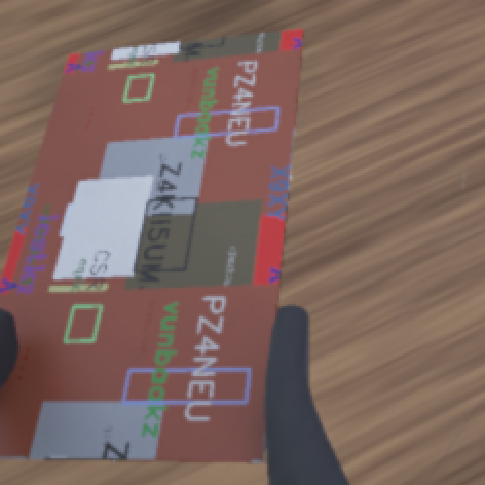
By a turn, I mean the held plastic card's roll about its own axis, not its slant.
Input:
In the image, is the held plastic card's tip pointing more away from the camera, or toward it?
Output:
away
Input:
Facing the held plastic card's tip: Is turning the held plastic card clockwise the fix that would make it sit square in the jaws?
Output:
no
